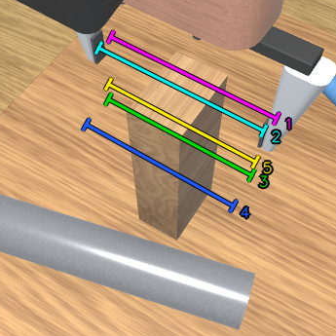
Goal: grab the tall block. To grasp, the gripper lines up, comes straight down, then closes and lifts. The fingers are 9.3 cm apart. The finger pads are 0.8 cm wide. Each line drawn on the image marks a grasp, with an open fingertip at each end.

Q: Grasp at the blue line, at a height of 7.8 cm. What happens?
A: It's held firmly, and lifts cleanly.
